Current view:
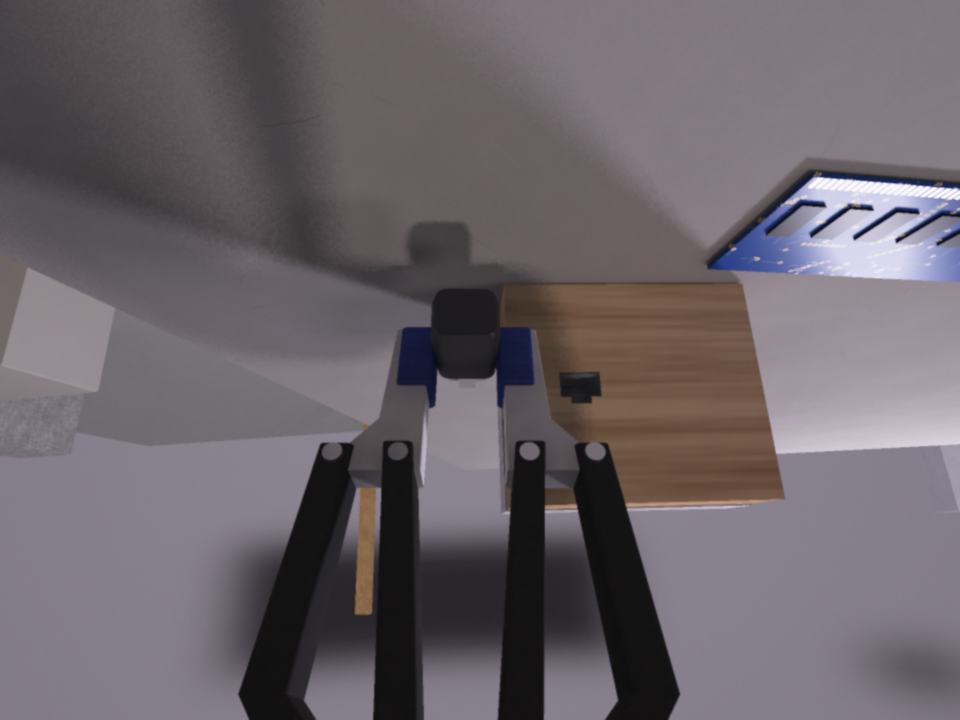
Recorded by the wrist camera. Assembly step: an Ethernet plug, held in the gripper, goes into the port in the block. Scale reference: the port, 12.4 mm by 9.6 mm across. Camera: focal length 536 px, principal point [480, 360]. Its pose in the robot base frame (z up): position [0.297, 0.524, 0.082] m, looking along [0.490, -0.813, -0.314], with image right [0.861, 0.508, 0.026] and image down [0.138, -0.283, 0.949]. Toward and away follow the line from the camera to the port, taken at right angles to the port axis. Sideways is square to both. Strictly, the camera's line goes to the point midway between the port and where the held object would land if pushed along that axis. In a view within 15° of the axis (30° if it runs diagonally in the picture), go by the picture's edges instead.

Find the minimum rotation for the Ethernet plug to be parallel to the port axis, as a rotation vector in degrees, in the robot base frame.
[-1, 0, -2]
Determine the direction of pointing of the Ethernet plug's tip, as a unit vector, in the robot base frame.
[0.50, -0.87, -0.02]
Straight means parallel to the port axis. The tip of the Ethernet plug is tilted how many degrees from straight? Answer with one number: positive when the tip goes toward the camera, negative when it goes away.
-2°
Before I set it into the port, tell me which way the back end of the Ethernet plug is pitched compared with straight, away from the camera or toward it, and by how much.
Toward the camera by 2°
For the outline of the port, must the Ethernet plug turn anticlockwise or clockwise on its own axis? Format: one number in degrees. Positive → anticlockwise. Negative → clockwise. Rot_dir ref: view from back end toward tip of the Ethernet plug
1
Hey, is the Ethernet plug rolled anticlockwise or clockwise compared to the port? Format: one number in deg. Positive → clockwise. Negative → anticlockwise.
1
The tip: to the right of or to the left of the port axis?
left
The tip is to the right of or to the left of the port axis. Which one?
left
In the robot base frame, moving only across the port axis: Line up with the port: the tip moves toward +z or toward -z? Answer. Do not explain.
+z
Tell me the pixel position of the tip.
[467, 371]
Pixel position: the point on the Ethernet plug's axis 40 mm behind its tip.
[465, 326]
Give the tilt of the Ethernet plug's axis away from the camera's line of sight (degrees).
16°
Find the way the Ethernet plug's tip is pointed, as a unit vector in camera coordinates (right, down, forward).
[-0.01, 0.30, 0.95]
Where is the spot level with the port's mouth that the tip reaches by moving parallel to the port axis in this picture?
[467, 373]
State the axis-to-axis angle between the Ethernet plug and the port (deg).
2°
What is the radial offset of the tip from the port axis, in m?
0.037 m
